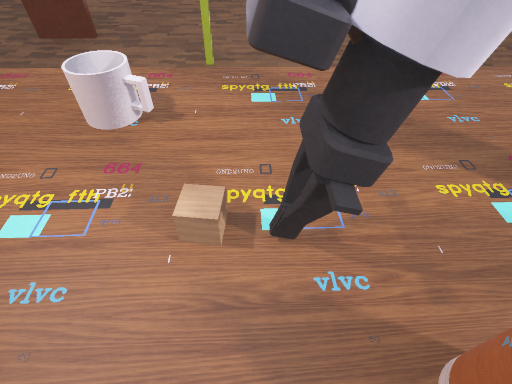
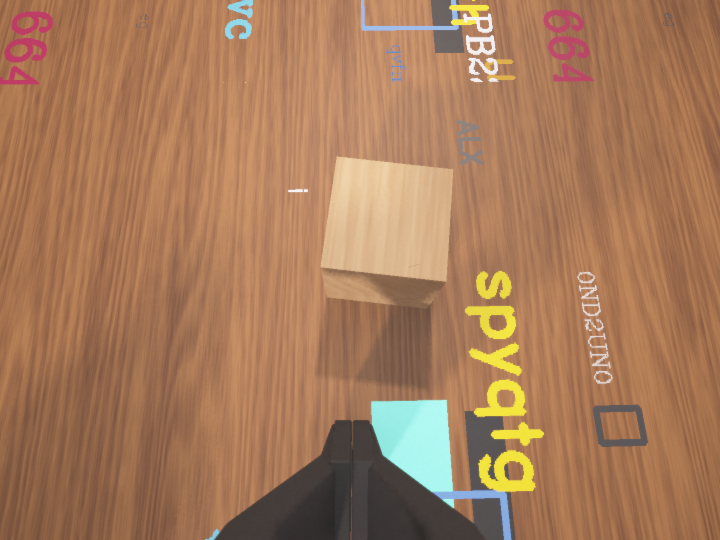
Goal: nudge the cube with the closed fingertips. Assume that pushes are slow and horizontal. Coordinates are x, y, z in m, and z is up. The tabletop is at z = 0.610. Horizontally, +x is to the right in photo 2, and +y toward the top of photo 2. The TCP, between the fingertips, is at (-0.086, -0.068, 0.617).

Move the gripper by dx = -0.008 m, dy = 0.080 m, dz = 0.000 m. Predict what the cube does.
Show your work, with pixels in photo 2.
The push goes from (351, 458) to (332, 238).
In photo 2, it goes mostly up.
The center of mass is at (385, 238). Projected to the push's height, it's at (382, 250).
The push's line passes left of the center of mass.
Pushing up, left of the center of mass, turns it clockwise.
Answer: It slides, and turns clockwise by about 55° (seen from above).

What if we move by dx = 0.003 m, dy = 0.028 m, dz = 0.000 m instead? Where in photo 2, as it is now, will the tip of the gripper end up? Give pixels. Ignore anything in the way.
(361, 375)

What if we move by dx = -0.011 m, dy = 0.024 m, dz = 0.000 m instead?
(322, 386)

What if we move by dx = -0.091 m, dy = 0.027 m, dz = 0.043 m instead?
(11, 365)
